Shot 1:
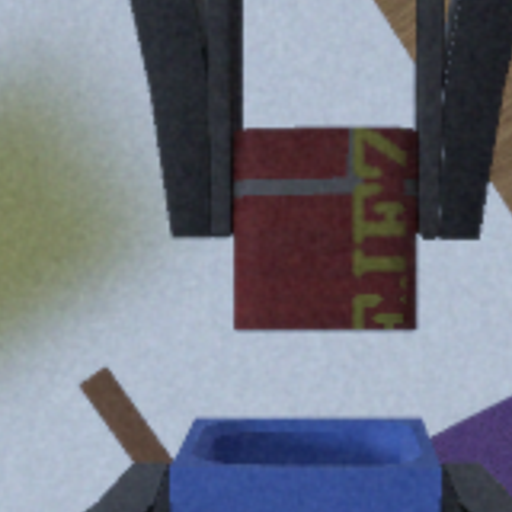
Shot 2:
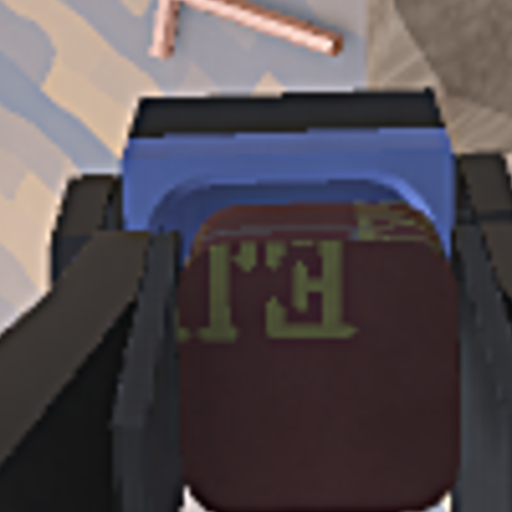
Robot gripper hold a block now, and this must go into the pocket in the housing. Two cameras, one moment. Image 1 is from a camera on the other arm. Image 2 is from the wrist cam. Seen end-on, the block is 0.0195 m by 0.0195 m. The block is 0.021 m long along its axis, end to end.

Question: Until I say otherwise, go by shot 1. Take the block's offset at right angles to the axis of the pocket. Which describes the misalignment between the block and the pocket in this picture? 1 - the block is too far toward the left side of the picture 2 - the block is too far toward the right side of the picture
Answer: 2
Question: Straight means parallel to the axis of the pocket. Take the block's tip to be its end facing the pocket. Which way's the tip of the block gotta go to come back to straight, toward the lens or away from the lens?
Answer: Away
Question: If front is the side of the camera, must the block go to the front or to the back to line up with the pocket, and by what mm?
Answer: To the front, 2.5 mm.
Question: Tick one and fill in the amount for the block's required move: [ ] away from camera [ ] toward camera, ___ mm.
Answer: Toward camera, 2.5 mm
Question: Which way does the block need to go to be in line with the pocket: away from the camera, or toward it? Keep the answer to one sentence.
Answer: It needs to go toward the camera.
